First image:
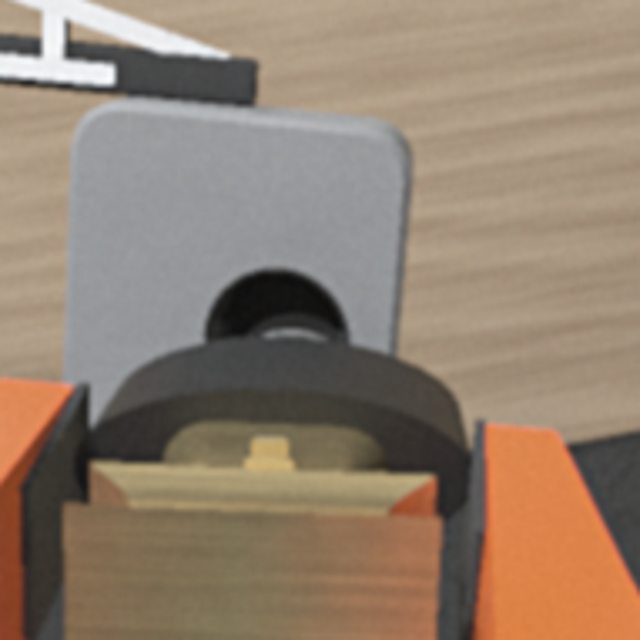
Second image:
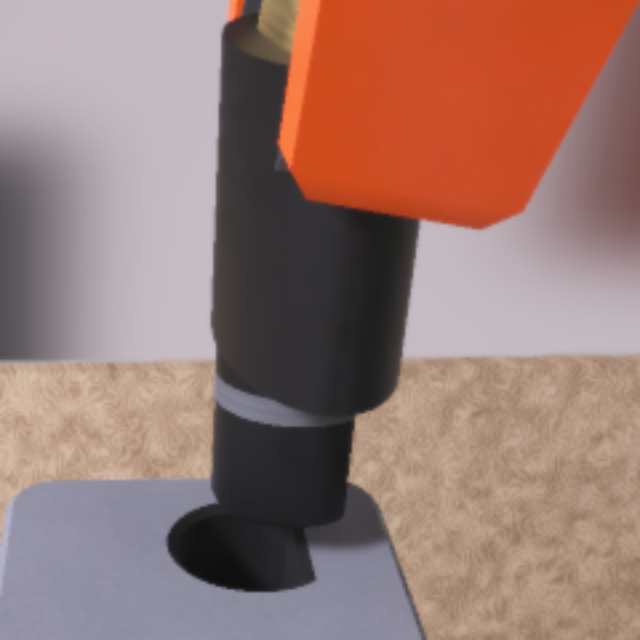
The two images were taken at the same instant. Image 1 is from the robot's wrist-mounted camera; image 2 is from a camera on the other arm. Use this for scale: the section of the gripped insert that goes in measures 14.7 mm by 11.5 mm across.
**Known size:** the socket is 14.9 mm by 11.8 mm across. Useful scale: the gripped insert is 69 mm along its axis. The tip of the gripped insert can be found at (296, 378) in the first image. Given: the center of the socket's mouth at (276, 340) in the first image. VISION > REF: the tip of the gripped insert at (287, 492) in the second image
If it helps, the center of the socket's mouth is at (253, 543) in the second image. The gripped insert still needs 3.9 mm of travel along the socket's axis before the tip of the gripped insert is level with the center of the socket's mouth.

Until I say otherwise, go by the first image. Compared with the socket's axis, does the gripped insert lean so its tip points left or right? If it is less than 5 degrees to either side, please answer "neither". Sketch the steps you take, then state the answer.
Tip at (296, 378)
50 mm back along its center line: (269, 508)
If it were straight, that would be at (240, 508)
The difference has a component of 28.2 px right
At about 12.17 px/mm, that's 28.2 / 12.17 = 2.3 mm
Its rear end leans asin(2.3 / 50) = 3° that way, so its tip points left
Answer: neither

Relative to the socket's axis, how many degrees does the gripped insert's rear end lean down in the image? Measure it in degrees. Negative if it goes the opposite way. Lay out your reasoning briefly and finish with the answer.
Tip at (296, 378)
50 mm back along its center line: (269, 508)
If it were straight, that would be at (240, 508)
The difference has a component of 0.1 px up in the image
At about 11.68 px/mm, that's 0.1 / 11.68 = 0.0 mm
Its rear end leans asin(0.0 / 50) = 0° that way
Answer: 0

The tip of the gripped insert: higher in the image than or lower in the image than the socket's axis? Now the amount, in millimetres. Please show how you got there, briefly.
Tip at (296, 378), socket at (276, 340)
Gap along the axis ≈ 3.9 mm
Pushed straight in, it lands at (299, 371)
Its miss has a component of 30.8 px down in the image
Scale that way ≈ 8.65 px/mm
Offset = 30.8 / 8.65 = 3.6 mm
Answer: 3.6 mm lower

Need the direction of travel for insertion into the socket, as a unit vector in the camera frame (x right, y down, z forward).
[-0.03, -0.26, 0.97]

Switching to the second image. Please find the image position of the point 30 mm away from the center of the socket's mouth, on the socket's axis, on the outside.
(278, 229)

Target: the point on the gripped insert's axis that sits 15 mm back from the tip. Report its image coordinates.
(299, 342)

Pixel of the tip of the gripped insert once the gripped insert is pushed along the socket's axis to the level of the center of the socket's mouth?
(283, 527)

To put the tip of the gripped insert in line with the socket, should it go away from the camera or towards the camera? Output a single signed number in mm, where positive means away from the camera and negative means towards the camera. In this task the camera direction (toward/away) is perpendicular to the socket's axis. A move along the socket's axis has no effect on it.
-3.3

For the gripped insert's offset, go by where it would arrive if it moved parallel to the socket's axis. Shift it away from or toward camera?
Toward

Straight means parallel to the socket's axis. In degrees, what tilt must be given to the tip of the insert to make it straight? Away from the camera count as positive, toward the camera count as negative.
+3°

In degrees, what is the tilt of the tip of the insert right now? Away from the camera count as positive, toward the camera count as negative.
-3°
